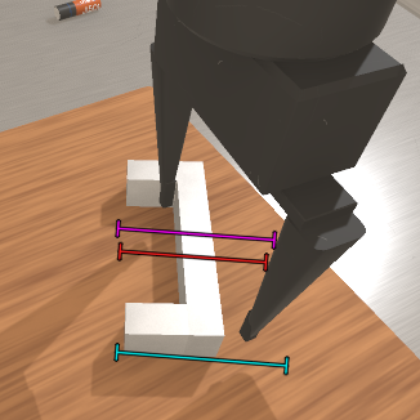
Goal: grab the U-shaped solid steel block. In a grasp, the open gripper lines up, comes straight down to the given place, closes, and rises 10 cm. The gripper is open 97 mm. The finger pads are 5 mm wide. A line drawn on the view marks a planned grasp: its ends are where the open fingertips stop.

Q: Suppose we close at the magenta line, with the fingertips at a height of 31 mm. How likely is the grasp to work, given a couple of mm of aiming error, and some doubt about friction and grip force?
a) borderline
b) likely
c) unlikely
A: c
